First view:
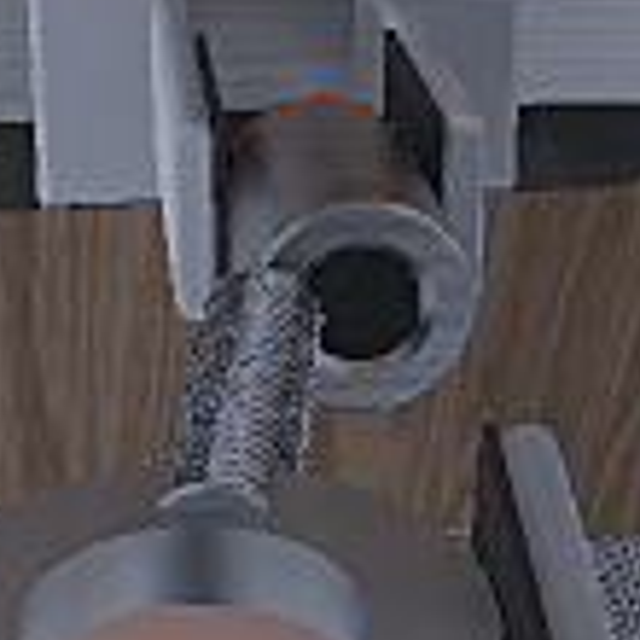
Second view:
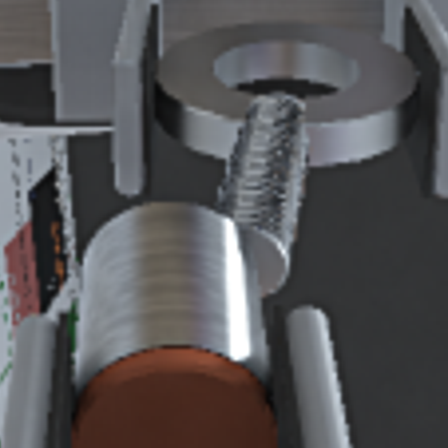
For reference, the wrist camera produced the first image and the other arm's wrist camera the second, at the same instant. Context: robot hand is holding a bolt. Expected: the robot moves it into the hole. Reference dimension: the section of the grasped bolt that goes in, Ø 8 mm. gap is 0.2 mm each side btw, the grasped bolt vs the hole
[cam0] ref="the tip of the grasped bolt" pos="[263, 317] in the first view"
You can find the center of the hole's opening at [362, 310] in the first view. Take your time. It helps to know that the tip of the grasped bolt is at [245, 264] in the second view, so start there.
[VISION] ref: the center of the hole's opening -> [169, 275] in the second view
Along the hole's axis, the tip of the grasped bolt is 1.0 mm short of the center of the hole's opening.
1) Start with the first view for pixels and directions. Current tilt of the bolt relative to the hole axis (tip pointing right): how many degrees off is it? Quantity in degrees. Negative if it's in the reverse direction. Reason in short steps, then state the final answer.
Tip at [263, 317]
30 mm back along its center line: [214, 555]
If it were straight, that would be at [318, 551]
The difference has a component of 101.4 px left
At about 18.95 px/mm, that's 101.4 / 18.95 = 5.4 mm
Its back end leans asin(5.4 / 30) = 10° that way, so its tip points right
Answer: 10
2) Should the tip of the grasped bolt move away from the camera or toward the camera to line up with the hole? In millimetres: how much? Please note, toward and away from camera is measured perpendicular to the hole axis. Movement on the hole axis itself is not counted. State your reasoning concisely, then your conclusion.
The first view: tip at [263, 317], hole at [362, 310]
The second view: tip at [245, 264], hole at [169, 275]
Let g be the gap along the axis, d the offset away from the first view's camera, and s the offset to the right in the first view
s ≈ -6.5 mm
In the first view it looks -1.7 mm out along the axis: 0.43 g + 0.9 d + 0.05 s = -1.7
In the second view it looks 0.7 mm out along the axis: 0.54 g - 0.81 d + 0.23 s = 0.7
Solving: g = 1.0 mm, d = -2.0 mm
Answer: Away, 2.0 mm
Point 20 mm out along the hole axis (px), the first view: [412, 450]
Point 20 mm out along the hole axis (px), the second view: [165, 169]
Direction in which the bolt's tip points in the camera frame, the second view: [-0.15, 0.63, -0.76]
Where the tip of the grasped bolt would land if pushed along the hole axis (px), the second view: [246, 270]
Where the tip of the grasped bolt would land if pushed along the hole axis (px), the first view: [261, 311]
